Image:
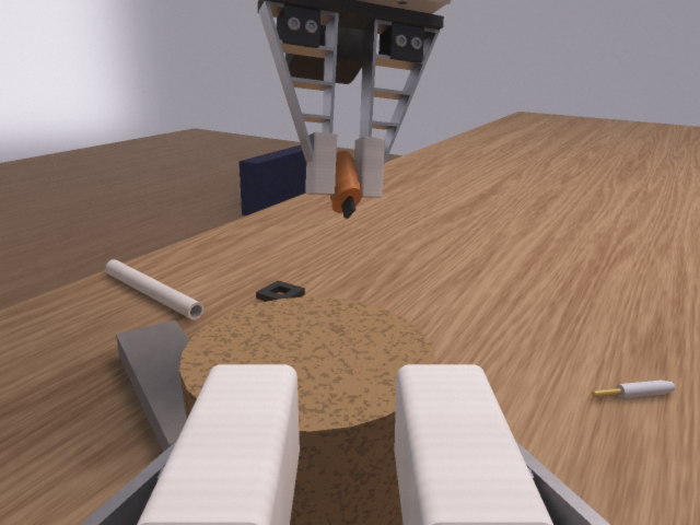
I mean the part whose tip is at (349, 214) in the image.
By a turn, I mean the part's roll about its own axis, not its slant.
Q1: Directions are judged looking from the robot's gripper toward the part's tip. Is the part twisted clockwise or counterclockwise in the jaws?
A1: counterclockwise
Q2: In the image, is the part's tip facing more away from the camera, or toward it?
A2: toward
